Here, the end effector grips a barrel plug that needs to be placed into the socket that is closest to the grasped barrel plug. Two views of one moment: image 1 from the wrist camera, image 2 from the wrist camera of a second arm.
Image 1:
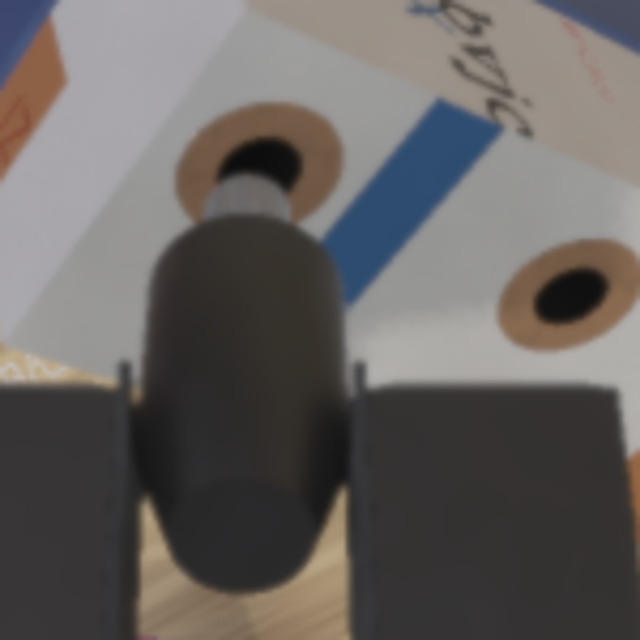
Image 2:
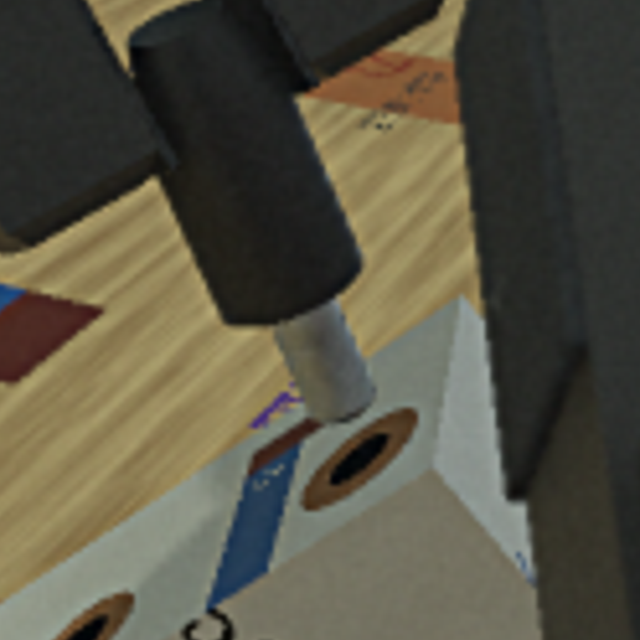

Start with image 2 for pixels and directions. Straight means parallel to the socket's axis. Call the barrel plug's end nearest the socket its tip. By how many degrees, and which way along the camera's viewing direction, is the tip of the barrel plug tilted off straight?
10° away from the camera
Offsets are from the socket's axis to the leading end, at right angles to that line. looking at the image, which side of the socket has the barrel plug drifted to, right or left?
right
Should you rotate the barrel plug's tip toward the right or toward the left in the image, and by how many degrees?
Toward the right, 15°
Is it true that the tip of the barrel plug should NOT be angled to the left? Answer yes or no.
yes
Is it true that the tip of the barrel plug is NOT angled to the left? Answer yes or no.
no
